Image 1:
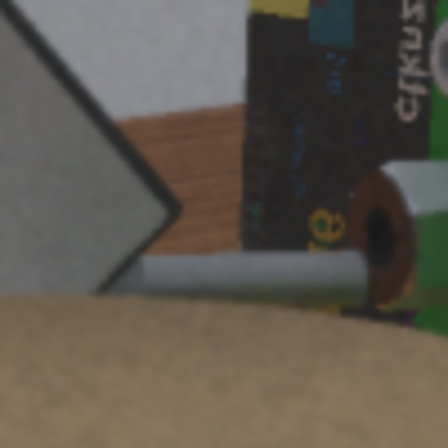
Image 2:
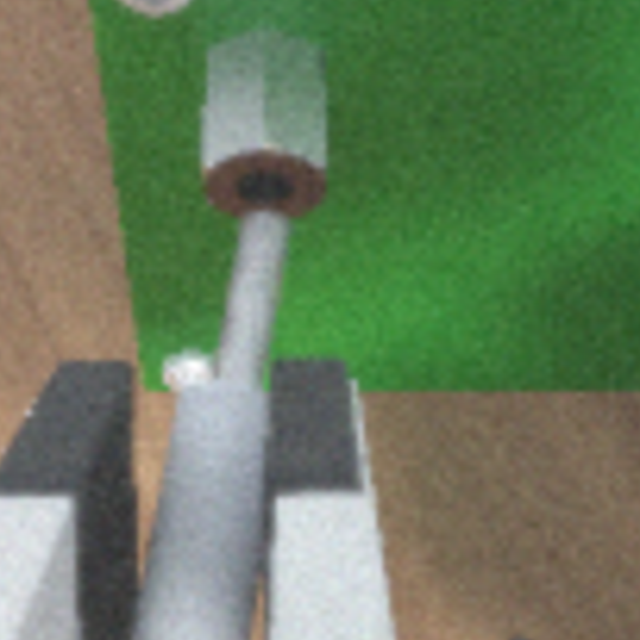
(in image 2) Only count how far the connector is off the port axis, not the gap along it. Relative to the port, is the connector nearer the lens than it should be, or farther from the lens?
Farther
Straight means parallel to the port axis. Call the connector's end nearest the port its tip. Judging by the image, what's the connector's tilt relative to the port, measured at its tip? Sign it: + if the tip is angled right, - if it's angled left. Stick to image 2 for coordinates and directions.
8°
